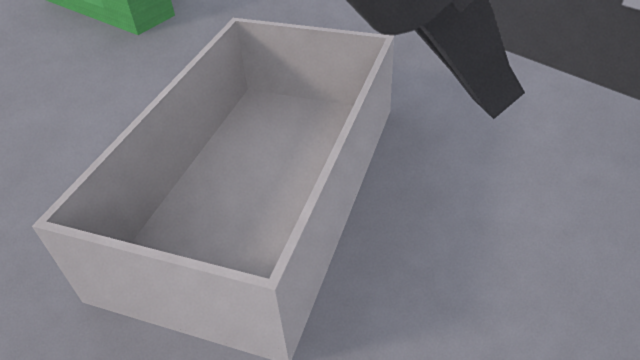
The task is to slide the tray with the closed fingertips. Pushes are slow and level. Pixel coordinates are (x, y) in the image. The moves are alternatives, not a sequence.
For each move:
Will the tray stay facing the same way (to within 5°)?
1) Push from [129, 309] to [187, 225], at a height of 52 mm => Yes
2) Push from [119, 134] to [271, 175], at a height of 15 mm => Yes
